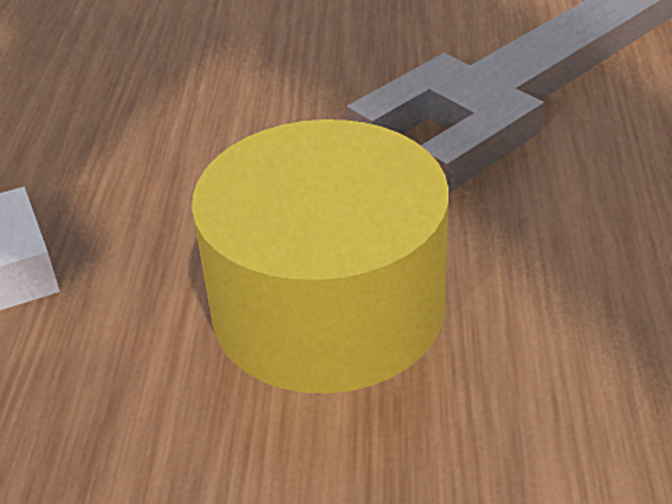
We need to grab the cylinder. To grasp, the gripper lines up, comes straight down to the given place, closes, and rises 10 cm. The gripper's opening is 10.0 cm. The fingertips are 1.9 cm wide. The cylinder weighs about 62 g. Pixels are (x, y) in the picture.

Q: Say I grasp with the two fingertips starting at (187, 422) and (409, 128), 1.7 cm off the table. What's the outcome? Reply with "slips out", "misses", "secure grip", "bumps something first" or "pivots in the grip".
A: secure grip
